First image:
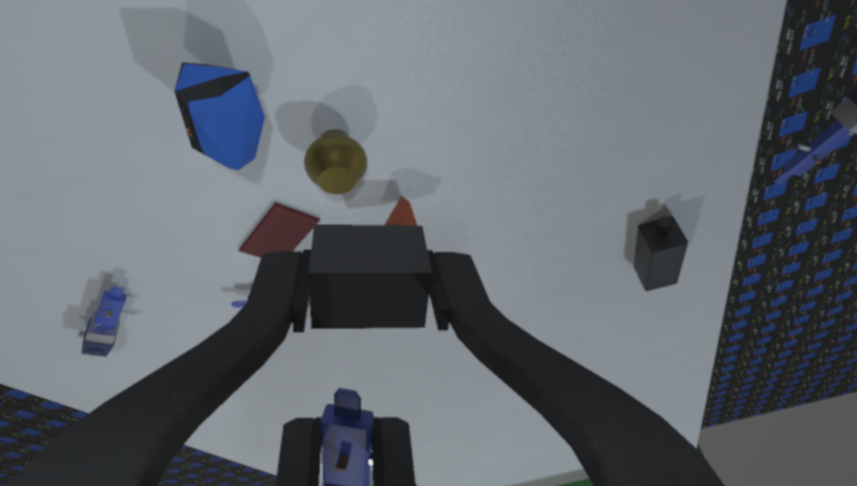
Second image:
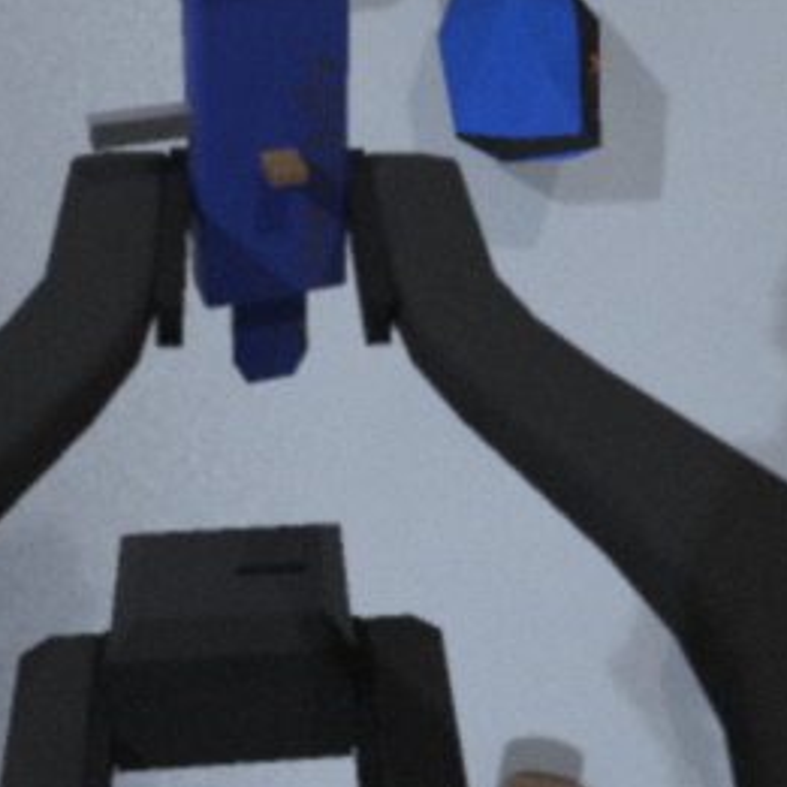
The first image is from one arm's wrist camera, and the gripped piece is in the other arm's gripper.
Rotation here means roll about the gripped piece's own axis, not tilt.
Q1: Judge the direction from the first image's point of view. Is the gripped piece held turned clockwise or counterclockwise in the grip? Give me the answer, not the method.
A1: Clockwise

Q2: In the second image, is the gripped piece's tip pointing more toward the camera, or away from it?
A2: Away

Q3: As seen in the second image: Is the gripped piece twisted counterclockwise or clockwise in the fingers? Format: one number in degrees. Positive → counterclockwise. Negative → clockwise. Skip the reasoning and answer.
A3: 14.1

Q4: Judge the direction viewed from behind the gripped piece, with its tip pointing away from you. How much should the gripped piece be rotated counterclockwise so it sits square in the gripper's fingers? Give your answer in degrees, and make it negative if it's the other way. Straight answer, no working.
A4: -14.1

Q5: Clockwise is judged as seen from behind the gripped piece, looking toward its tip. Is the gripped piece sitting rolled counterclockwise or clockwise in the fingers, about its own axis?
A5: Counterclockwise
